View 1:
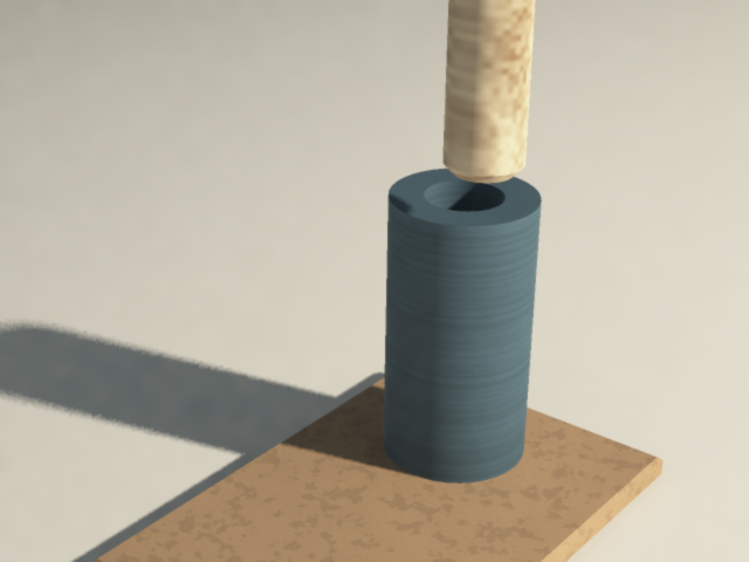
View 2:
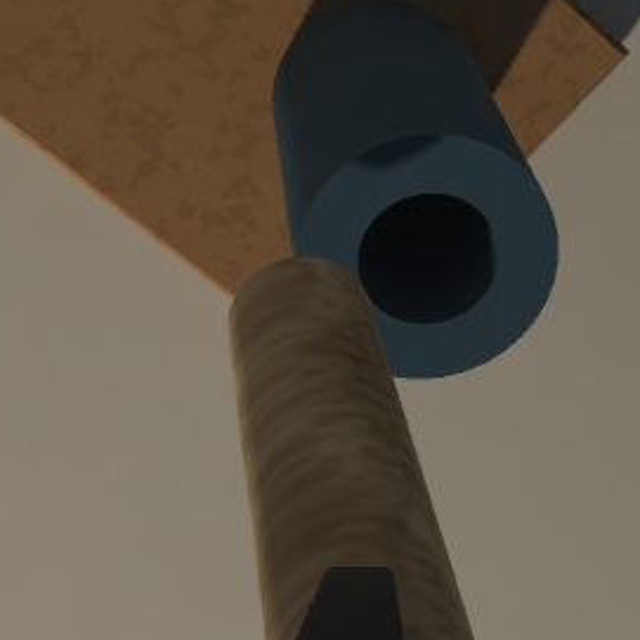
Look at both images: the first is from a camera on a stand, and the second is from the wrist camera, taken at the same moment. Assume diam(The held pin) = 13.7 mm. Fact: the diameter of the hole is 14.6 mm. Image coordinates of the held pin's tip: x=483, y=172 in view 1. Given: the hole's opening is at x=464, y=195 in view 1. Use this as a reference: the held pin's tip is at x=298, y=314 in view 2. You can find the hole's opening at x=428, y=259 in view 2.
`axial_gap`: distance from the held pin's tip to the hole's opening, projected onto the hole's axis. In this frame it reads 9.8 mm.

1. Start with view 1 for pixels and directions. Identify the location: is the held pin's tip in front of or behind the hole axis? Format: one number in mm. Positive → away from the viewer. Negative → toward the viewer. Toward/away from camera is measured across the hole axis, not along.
-13.5
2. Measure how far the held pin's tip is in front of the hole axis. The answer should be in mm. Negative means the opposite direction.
13.5
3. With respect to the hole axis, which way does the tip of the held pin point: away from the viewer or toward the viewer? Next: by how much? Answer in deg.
Toward, 2 deg
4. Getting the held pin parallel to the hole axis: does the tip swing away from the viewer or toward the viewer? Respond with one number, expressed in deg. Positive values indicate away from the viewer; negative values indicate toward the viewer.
2
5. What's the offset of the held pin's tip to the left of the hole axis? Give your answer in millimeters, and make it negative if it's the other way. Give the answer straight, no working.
-3.0
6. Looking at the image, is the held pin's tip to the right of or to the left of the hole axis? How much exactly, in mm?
Right, 3.0 mm
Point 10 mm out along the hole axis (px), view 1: x=467, y=142
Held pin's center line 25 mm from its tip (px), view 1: x=490, y=24
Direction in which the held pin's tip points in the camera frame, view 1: [-0.02, 0.92, 0.40]
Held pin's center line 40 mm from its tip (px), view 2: x=350, y=555
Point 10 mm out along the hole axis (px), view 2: x=442, y=301
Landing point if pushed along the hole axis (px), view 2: x=292, y=272
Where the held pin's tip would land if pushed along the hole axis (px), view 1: x=480, y=226
